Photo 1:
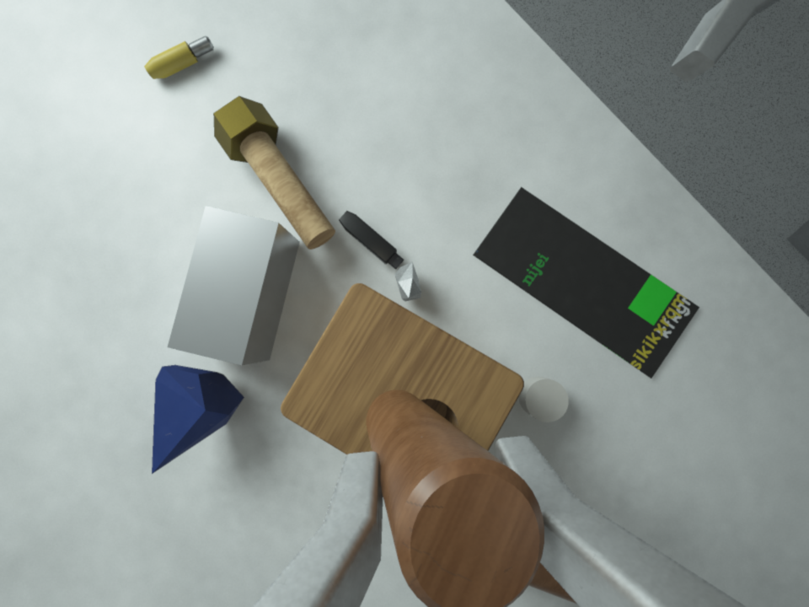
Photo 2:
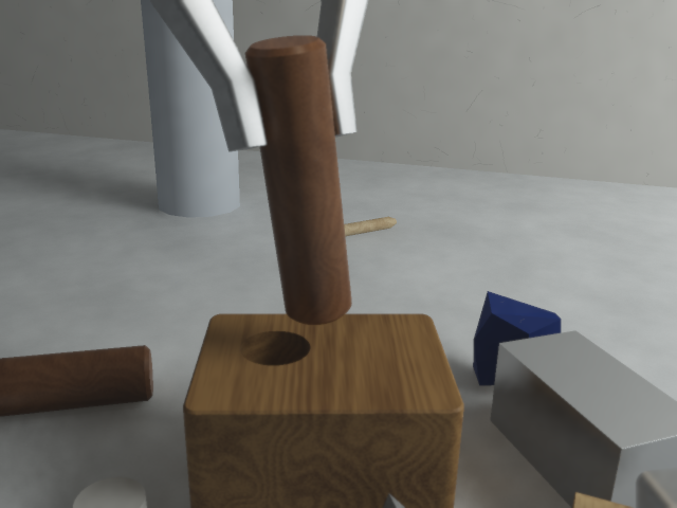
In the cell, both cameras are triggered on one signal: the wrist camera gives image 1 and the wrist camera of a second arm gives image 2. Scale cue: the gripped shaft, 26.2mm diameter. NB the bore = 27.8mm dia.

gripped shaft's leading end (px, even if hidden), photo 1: (396, 419)
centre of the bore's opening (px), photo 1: (429, 428)
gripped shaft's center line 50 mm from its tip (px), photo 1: (417, 453)
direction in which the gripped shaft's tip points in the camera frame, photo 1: [-0.13, 0.09, 0.99]
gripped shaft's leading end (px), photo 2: (319, 309)
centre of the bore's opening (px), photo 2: (275, 347)
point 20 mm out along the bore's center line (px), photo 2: (274, 301)
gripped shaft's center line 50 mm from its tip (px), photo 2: (303, 190)
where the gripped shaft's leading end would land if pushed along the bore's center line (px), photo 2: (318, 345)
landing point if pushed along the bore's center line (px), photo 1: (396, 412)
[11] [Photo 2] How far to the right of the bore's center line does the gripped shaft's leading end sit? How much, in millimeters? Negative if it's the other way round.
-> 17.2
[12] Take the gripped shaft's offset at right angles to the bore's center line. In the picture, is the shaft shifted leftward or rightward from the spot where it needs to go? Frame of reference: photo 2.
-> It's shifted rightward.
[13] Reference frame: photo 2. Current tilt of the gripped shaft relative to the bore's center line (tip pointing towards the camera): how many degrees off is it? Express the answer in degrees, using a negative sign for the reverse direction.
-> -5
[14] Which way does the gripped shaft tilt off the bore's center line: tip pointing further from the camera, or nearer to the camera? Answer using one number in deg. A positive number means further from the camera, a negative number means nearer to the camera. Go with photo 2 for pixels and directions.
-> 5
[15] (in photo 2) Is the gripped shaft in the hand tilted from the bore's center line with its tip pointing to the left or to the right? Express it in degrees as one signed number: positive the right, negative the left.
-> 7
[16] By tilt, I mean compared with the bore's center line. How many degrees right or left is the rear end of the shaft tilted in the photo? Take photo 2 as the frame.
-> 7° left.
